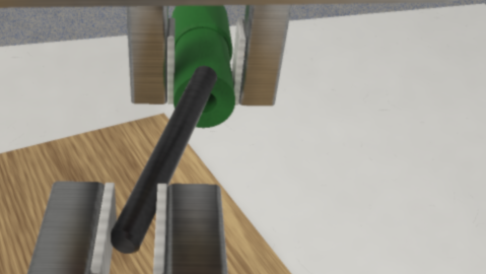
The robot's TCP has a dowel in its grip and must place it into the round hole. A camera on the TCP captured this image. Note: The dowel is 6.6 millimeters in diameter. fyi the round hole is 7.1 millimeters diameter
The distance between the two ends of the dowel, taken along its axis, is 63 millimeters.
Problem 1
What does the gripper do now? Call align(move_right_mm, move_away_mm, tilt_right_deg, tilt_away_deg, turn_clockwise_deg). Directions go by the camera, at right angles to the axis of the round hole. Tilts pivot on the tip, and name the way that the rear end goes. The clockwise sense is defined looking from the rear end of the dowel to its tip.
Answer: align(-1.0, 10.0, 17, -4, 0)
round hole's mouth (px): (204, 102)
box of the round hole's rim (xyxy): [192, 91, 216, 112]
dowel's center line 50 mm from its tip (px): (144, 200)
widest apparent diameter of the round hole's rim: 25 px
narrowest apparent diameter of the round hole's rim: 21 px
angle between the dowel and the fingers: 18°
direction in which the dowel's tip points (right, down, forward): [0.31, -0.61, 0.73]
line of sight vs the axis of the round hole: 31°
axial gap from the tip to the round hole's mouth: 1.9 mm
